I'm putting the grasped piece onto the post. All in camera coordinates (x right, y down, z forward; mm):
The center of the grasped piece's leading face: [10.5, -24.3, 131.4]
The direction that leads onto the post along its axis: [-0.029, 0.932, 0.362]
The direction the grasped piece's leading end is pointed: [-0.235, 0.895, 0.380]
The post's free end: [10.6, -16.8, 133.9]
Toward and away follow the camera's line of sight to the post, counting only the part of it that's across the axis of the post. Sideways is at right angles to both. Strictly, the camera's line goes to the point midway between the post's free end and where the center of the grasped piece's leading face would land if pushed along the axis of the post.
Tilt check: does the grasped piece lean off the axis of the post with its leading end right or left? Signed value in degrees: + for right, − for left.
-12
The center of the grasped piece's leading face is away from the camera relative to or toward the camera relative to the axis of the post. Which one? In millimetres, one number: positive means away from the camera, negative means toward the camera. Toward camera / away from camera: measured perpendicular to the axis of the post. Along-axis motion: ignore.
+0.3
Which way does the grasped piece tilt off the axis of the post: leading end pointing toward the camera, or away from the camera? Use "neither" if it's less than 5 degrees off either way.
neither
